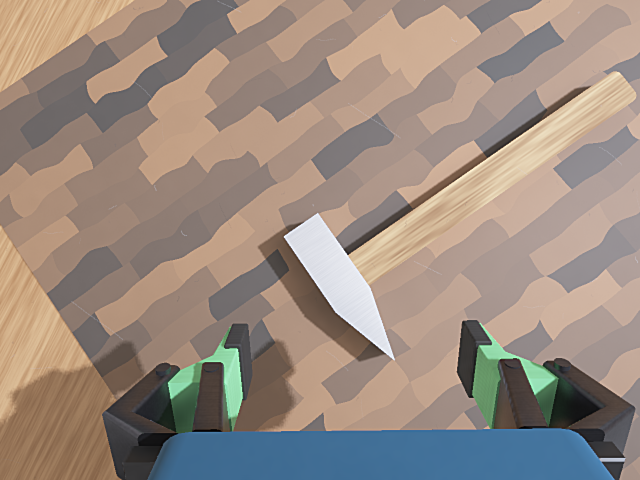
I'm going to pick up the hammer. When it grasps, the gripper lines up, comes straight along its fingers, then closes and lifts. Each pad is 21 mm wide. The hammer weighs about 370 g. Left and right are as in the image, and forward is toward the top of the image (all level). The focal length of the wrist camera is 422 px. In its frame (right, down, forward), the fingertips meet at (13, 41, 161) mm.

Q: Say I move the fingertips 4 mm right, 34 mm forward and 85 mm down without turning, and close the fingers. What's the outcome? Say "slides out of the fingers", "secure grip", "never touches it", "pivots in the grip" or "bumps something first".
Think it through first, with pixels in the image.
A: Open fingertips: (284, 267) and (419, 265)
Their height above the table: 17 mm
Way in: clear.
The fingers overlap it by 13 mm from their tips.
They meet a corner or a slope.
That's too steep for friction to hold.
Answer: slides out of the fingers

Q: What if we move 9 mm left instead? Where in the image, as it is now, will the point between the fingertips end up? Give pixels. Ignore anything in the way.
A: (331, 348)

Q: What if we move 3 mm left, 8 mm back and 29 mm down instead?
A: (343, 356)

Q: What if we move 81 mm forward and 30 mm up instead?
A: (358, 110)

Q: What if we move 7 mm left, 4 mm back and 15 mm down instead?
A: (335, 352)
